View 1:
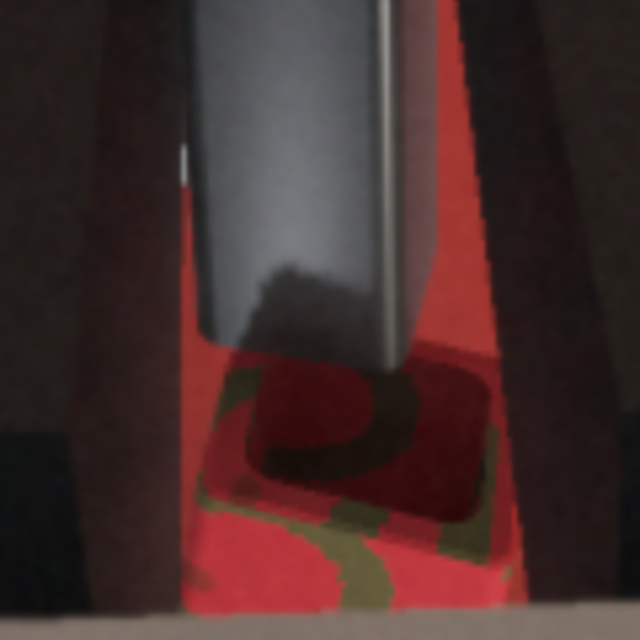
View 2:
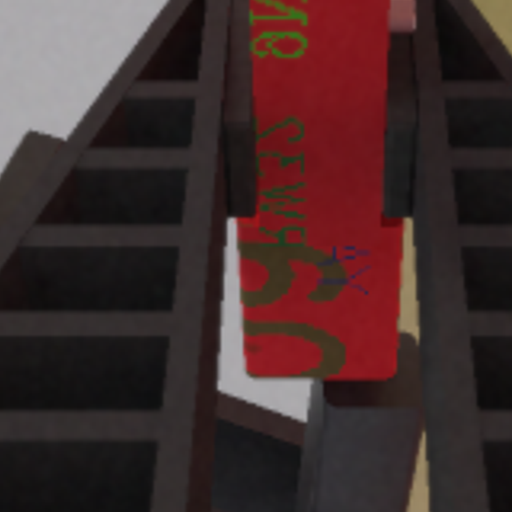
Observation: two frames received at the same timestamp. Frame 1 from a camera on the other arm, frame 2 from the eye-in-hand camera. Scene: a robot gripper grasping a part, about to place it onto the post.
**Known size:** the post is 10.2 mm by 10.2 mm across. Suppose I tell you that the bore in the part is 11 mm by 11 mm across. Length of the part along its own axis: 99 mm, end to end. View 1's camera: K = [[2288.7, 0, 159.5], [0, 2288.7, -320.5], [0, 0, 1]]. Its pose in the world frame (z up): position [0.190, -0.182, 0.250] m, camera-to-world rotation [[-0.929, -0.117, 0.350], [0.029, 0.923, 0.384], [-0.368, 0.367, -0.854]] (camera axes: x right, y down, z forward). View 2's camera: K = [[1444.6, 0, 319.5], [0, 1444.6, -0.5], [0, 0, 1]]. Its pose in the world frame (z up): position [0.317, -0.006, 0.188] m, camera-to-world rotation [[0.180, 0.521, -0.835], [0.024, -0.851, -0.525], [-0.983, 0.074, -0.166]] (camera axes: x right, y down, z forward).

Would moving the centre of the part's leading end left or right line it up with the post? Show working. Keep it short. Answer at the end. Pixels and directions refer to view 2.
Leading end at (320, 318), post at (372, 368)
Gap along the axis ≈ 3.2 mm
Pushed straight on, it lands at (317, 341)
Its miss has a component of 58.1 px left
Scale that way ≈ 10.11 px/mm
Offset = 58.1 / 10.11 = 5.7 mm
Answer: Right
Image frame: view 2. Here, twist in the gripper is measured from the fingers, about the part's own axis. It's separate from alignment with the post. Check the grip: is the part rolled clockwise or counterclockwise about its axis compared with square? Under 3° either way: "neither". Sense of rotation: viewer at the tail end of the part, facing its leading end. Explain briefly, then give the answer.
Across its leading end, its midline runs from (247, 318) to (393, 317)
Square in the fingers, that would run from (247, 318) to (393, 318)
So it's rolled about 0°
Answer: neither
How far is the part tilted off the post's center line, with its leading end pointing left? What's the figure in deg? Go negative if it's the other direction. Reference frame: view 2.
-4
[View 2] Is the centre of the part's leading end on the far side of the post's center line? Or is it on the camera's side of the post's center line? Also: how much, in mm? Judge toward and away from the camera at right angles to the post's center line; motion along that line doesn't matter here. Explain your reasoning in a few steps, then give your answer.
View 2: leading end at (320, 318), post at (372, 368)
View 1: leading end at (371, 422), post at (319, 285)
Let g be the gap along the axis, d the offset away from view 2's camera, and s the offset to the right in view 2
s ≈ -5.7 mm
In view 2 it looks 3.9 mm out along the axis: 0.71 g + 0.7 d + 0.02 s = 3.9
In view 1 it looks 2.2 mm across the axis (right is positive): 1.0 d + 0.03 s = 2.2
Solving: g = 3.3 mm, d = 2.4 mm
Answer: 2.4 mm to the far side
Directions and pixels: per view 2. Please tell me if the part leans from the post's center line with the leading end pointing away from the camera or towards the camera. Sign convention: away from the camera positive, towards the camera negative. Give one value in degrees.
10
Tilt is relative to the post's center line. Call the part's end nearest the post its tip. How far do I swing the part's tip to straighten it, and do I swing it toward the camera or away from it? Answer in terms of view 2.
10°, toward the camera
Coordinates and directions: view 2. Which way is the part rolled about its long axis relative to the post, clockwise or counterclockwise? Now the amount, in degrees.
5° clockwise
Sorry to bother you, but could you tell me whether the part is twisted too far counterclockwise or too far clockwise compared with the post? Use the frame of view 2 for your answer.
Clockwise
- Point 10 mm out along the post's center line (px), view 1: (324, 437)
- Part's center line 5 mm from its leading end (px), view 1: (353, 504)
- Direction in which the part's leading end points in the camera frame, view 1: [0.13, -0.91, -0.39]
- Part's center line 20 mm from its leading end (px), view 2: (320, 181)
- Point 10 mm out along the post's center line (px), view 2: (384, 292)
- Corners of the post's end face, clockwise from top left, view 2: (315, 330), (415, 331), (431, 408), (325, 408)
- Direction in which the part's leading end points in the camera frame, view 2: [0.00, 0.76, 0.65]
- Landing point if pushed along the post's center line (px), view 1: (370, 370)
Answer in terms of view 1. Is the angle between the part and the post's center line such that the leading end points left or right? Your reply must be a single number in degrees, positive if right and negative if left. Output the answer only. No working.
11
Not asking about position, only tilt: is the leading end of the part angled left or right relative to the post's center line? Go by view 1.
Right
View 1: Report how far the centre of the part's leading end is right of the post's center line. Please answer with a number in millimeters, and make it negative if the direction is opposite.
2.3
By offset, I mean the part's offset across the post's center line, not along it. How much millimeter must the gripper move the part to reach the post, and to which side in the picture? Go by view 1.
2.3 mm to the left
